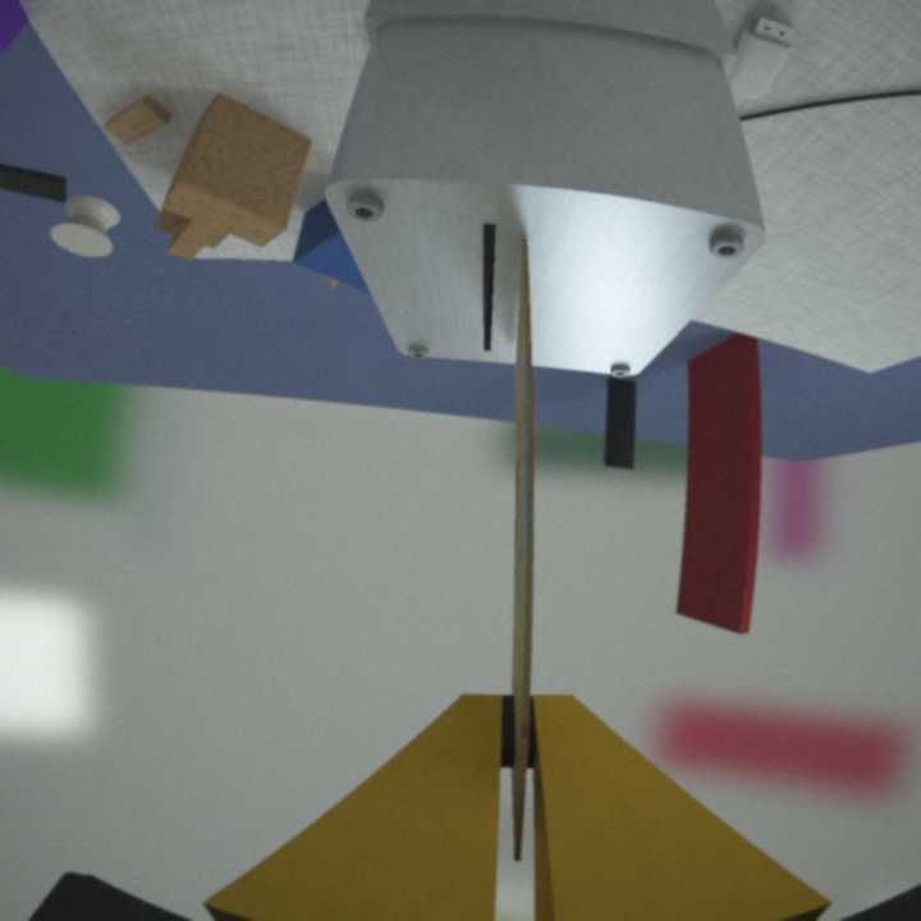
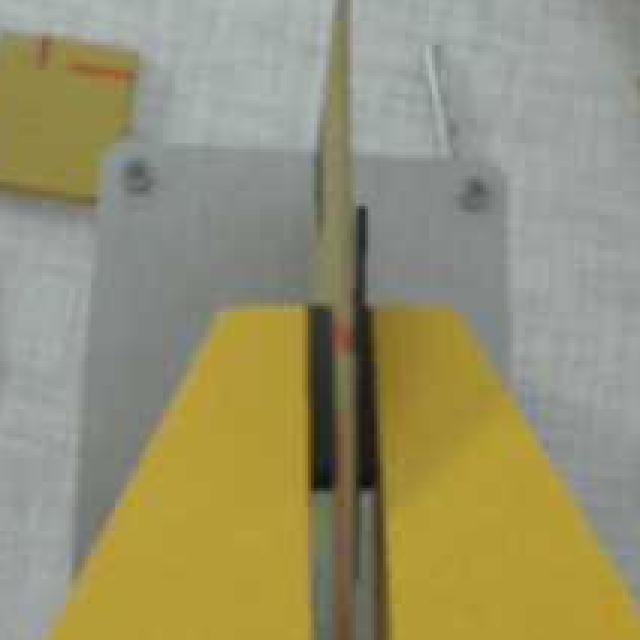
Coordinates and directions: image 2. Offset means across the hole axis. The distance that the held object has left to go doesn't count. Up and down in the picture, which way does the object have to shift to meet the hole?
Down

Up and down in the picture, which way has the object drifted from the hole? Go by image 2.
Up

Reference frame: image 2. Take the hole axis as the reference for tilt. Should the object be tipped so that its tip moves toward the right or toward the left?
Its tip should move toward the left.

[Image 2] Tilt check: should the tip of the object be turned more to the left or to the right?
left

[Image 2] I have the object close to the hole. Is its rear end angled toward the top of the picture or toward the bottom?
Bottom

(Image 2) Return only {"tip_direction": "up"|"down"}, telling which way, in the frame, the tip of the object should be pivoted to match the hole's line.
{"tip_direction": "down"}

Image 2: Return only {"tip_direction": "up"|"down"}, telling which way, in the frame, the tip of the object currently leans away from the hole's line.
{"tip_direction": "up"}

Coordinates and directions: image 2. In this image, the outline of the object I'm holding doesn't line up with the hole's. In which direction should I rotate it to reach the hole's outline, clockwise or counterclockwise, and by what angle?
Clockwise, 2°.

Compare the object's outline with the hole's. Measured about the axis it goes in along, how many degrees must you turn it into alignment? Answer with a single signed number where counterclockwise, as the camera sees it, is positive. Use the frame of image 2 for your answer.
-2 degrees

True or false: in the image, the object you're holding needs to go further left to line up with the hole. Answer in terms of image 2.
False

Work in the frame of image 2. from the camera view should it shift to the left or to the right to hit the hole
to the right

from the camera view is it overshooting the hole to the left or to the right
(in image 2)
to the left
